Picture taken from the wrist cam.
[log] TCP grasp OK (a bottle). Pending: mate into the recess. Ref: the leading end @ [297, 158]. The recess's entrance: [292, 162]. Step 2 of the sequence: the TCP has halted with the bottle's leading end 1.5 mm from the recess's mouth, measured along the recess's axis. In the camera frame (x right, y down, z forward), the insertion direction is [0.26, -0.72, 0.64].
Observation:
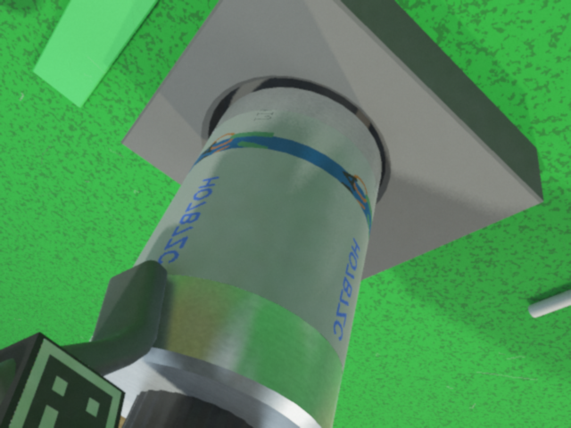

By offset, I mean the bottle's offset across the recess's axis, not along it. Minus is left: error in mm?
1.1 mm
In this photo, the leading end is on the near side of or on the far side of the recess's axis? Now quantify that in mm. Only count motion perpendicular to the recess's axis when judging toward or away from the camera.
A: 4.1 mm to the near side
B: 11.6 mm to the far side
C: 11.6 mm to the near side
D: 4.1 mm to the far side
A
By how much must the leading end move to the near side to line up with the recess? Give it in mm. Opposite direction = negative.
-4.1
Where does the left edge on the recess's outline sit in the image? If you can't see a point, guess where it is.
[206, 129]
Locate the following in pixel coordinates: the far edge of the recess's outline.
[272, 216]
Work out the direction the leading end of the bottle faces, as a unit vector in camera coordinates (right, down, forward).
[0.26, -0.72, 0.65]
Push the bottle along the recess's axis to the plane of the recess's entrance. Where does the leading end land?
[298, 155]
